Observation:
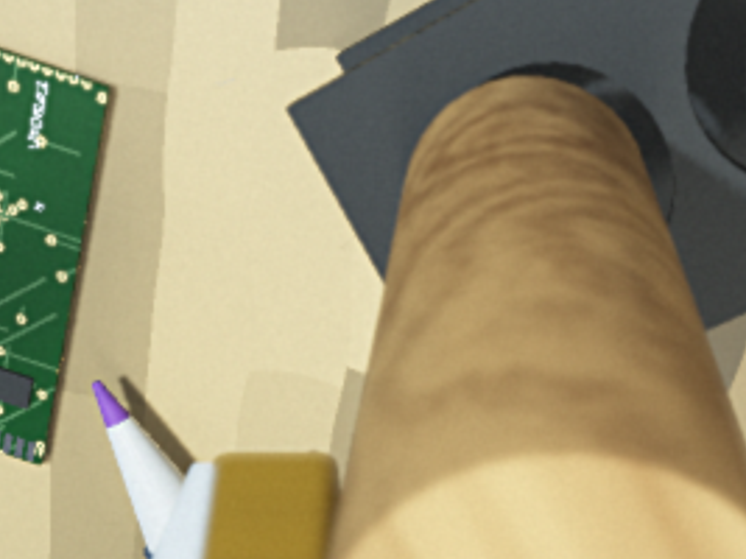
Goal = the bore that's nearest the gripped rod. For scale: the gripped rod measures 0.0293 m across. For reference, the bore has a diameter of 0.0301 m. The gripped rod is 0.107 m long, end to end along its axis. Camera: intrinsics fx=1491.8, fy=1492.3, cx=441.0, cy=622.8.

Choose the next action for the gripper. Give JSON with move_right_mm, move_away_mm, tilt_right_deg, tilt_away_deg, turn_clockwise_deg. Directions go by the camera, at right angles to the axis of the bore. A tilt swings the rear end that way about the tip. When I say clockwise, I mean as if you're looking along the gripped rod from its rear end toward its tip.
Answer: {"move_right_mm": 2.4, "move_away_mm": -1.3, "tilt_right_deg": -5, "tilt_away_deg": 2, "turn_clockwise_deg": 0}
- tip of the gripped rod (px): (525, 204)
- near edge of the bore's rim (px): (579, 65)
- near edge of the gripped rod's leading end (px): (554, 79)
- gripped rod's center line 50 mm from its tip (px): (535, 347)
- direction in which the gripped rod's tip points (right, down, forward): [0.03, -0.50, 0.86]
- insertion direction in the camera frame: [0.12, -0.51, 0.85]

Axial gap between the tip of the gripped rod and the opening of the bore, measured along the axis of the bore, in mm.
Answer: Unclear when looking along the axis: probably 0 to 9 mm. A look from the side would settle it.
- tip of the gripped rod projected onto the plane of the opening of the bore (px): (527, 198)
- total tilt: 5°
